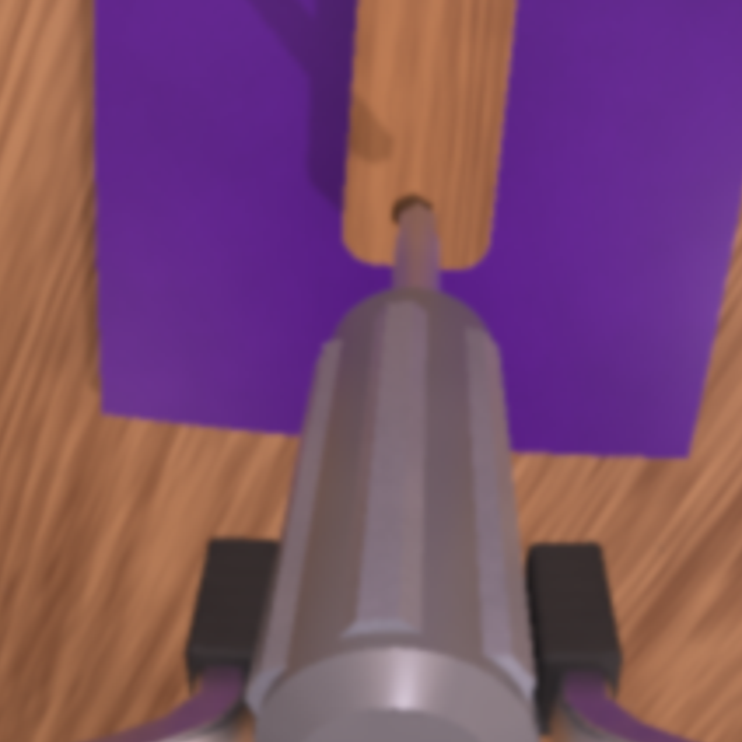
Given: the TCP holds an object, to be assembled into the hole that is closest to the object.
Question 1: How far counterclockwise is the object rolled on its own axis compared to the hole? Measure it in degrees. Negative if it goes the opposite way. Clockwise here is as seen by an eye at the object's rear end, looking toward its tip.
3

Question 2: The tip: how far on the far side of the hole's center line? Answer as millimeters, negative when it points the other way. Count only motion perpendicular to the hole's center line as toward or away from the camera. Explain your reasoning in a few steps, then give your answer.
Tip at (417, 222), hole at (411, 213)
Gap along the axis ≈ 10.6 mm
Pushed straight in, it lands at (418, 194)
Its miss has a component of 19.4 px closer to the camera
Scale that way ≈ 5.35 px/mm
Offset = 19.4 / 5.35 = 3.6 mm
=> -3.6

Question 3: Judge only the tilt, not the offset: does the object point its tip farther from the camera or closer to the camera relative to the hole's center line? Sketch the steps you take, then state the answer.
If it were straight, the object would be seen about 26° from end-on
It's seen about 19° from end-on
Its rear end leans 26 - 19 = 7° closer to the camera, so its tip points farther from the camera
=> Farther

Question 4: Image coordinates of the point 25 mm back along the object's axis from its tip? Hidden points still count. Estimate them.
(415, 278)

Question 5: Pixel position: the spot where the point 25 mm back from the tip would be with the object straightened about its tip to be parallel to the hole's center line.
(415, 298)
